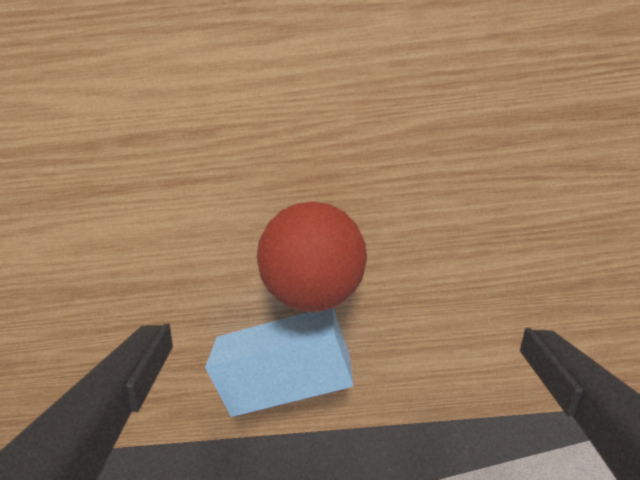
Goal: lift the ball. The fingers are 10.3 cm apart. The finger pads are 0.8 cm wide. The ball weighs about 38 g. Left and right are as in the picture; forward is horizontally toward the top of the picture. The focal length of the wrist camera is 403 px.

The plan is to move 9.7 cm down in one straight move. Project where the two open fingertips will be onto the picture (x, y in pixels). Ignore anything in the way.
[235, 222] and [433, 225]

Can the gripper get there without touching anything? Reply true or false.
false
